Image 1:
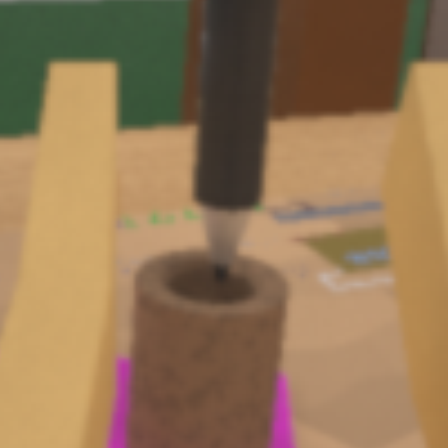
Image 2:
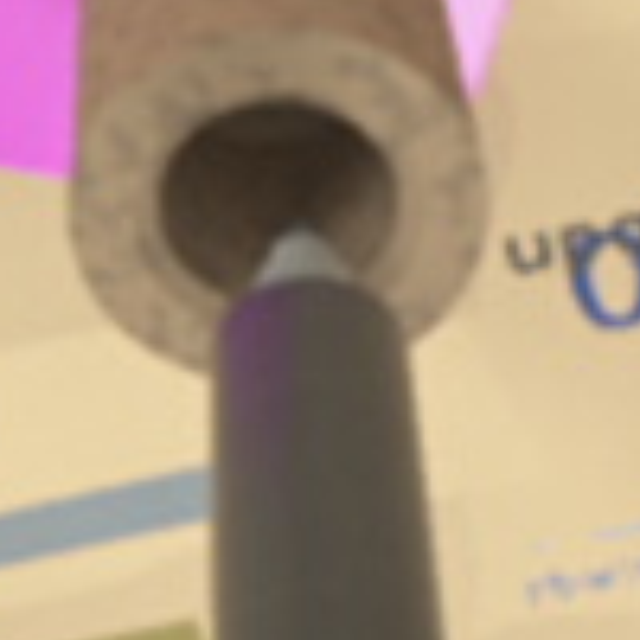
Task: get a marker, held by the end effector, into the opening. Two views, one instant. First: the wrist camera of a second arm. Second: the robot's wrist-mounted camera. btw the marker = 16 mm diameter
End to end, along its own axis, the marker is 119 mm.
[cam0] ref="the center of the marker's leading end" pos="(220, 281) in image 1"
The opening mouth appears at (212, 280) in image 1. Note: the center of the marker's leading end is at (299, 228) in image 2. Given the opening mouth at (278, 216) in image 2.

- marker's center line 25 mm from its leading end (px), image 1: (228, 180)
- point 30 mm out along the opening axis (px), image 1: (222, 158)
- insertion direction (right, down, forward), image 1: [-0.06, 0.93, 0.35]
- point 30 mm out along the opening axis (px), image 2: (295, 416)
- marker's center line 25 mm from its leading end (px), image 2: (311, 392)
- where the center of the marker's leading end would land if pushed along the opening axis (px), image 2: (299, 227)
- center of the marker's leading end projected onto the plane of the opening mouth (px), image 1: (220, 282)
